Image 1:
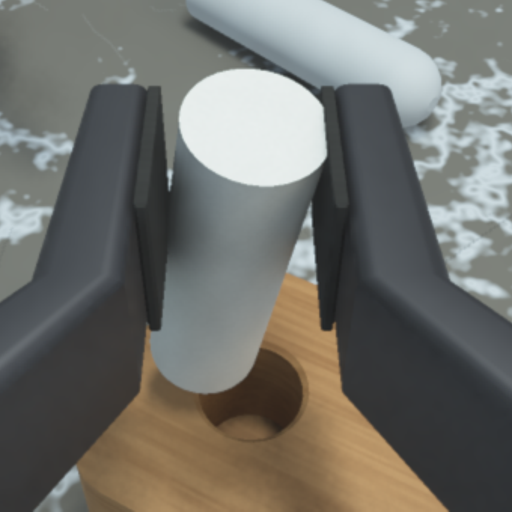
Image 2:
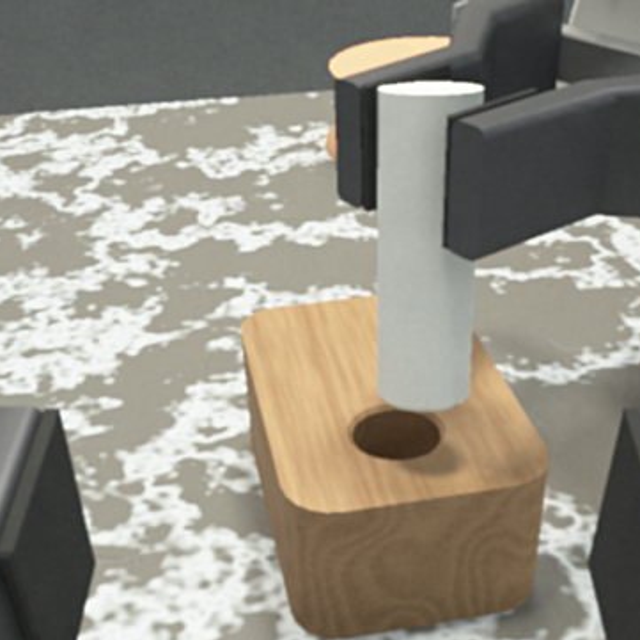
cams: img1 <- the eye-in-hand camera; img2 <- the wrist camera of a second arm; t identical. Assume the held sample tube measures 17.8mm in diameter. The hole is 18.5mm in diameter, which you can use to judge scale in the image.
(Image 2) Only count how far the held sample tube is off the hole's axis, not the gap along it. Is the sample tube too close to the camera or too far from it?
Too close
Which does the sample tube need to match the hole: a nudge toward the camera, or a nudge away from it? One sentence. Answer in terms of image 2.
It needs a nudge away from the camera.
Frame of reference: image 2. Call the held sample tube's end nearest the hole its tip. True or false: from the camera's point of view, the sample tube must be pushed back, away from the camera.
True
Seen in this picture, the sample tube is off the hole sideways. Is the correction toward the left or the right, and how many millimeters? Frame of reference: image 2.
Toward the left, 5 mm
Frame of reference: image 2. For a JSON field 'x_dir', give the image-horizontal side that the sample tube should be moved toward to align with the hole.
left
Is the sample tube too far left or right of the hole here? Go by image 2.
right
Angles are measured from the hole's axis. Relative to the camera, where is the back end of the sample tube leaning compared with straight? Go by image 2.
Away from the camera
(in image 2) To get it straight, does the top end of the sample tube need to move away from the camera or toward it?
Toward
